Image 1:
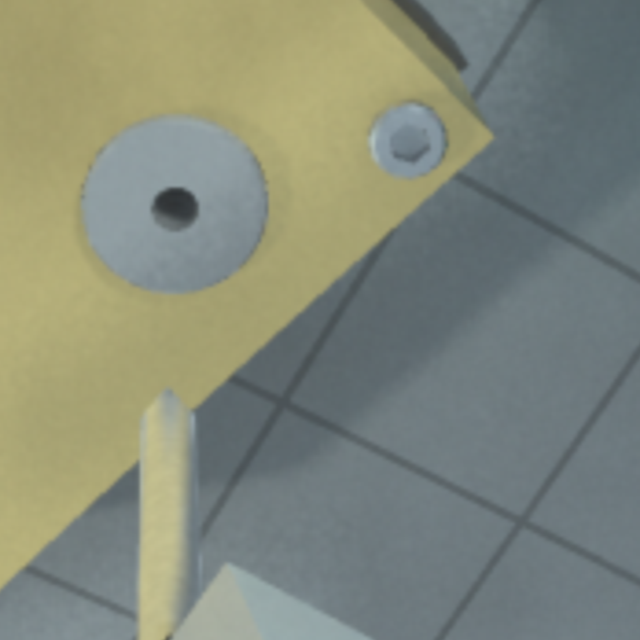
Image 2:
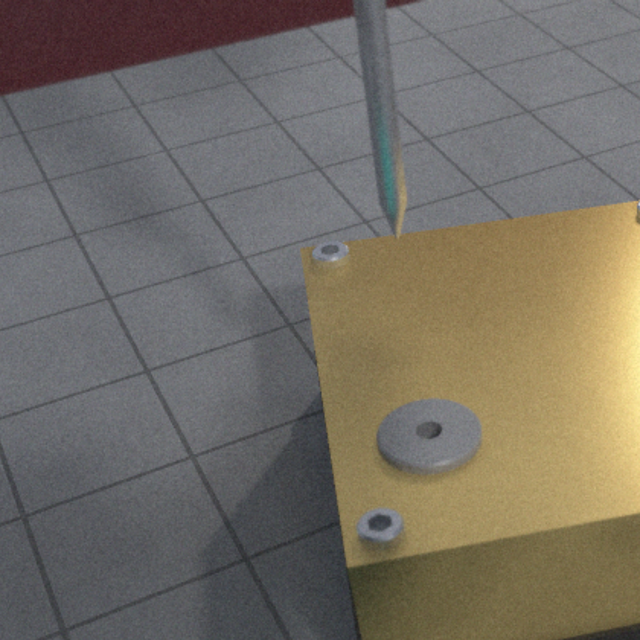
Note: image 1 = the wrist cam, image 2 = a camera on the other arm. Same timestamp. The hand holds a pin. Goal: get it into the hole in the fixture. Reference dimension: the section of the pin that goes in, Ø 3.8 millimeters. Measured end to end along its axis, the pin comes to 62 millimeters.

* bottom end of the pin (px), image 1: [167, 391]
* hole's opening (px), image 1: [175, 209]
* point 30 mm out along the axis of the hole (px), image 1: [181, 344]
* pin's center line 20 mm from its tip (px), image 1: [169, 522]
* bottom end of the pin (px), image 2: [397, 237]
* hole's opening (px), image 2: [428, 430]
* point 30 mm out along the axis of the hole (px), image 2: [408, 265]
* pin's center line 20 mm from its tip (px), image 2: [380, 100]
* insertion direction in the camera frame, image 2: [0.01, 0.74, 0.67]
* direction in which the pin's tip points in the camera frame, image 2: [0.00, 0.75, 0.67]
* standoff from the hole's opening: 33.2 mm
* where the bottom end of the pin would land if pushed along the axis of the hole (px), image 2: [421, 421]
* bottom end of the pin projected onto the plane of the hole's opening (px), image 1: [163, 233]

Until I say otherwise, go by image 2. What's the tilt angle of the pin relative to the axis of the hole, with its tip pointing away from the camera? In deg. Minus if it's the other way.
0

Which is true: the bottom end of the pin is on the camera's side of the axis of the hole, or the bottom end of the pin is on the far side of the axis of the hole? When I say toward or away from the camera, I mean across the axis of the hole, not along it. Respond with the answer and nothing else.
far side

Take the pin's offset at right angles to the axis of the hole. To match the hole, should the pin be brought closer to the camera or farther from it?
Closer

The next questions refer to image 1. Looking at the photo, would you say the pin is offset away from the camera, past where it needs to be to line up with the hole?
Yes

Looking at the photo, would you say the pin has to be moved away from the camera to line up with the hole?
No
